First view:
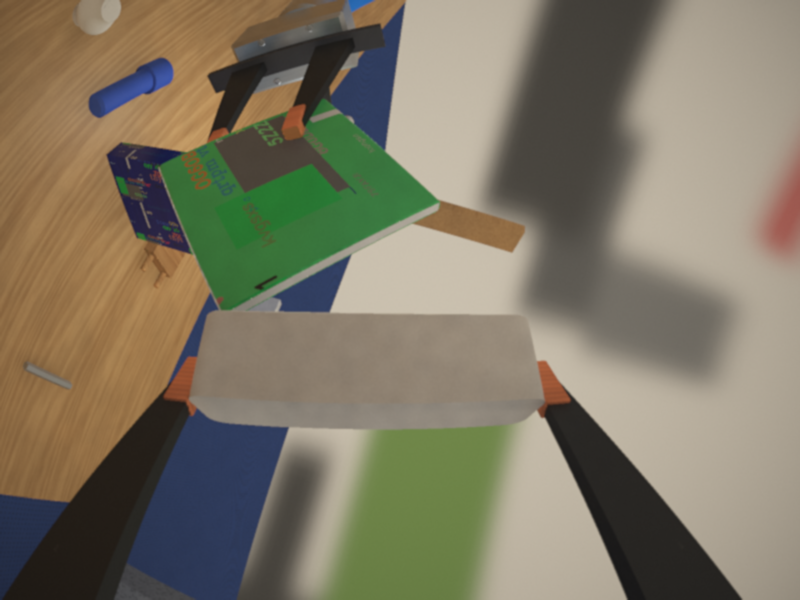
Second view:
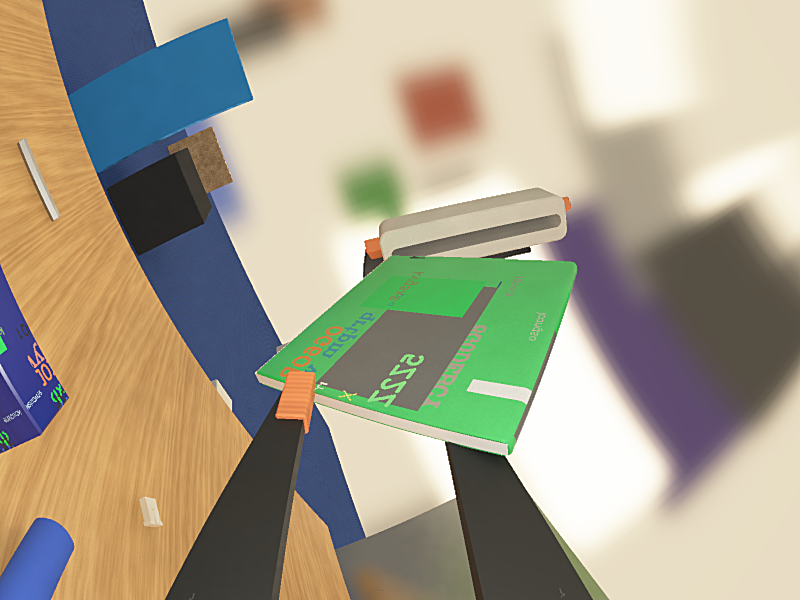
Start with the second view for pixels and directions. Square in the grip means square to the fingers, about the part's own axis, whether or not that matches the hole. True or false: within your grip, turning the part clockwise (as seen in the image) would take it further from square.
False
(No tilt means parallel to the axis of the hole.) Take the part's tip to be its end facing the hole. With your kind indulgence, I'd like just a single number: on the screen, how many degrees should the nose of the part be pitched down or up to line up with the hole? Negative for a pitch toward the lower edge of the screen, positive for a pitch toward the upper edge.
-10°
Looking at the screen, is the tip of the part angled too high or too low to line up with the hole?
Too high
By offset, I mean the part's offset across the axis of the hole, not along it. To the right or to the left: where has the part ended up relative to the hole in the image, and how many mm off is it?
To the left, 9.1 mm
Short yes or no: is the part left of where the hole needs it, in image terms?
Yes
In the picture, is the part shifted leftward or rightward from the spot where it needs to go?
It's shifted leftward.
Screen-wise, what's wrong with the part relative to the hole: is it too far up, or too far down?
It's too far down on the screen.
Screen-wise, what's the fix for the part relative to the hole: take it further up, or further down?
Take it further up on the screen.
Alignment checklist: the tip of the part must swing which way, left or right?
left
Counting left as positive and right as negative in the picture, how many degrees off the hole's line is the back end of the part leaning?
33°
